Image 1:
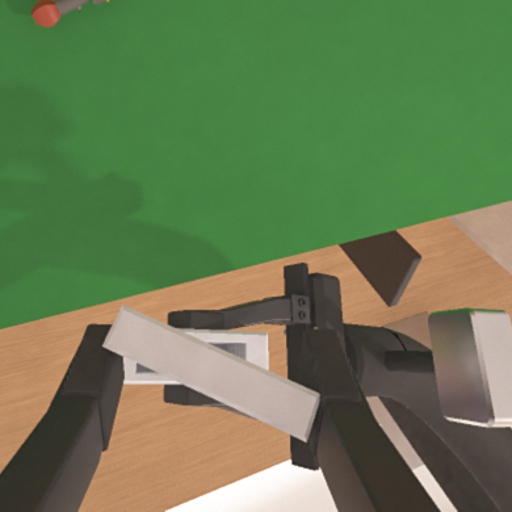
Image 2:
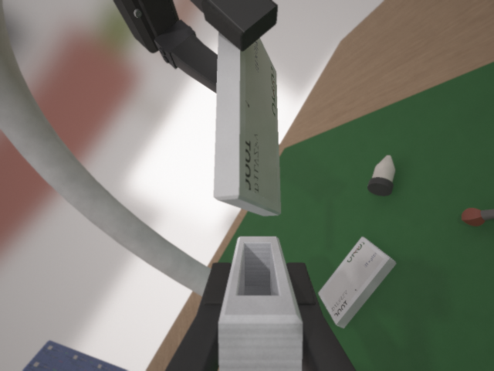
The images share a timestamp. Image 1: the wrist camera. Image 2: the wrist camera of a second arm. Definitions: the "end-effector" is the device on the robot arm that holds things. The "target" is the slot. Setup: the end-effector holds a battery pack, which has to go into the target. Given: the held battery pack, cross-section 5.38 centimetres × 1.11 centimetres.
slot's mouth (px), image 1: (194, 357)
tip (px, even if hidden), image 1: (208, 362)
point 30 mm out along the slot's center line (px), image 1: (216, 357)
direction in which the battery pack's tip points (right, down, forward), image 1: [-0.01, 0.34, 0.94]
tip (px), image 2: (253, 209)
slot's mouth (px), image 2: (257, 262)
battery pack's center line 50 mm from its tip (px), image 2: (252, 113)
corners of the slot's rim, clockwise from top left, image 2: (244, 242), (270, 242), (279, 294), (237, 294)
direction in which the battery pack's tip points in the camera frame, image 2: [0.01, 0.97, -0.24]
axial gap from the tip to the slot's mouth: 25.3 mm
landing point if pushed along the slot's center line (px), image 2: (253, 260)
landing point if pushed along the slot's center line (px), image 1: (191, 361)
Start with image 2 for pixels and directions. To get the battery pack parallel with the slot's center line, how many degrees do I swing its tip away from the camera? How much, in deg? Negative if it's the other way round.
20
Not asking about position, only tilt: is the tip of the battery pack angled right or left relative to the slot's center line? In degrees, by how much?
0 degrees
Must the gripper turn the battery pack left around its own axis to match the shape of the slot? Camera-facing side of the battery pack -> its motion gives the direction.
no
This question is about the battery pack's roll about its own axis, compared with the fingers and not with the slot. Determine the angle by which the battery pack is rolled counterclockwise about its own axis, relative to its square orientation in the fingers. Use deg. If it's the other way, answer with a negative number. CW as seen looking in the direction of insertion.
-22
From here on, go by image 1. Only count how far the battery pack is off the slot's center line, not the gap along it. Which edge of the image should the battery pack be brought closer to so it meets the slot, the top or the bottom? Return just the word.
top
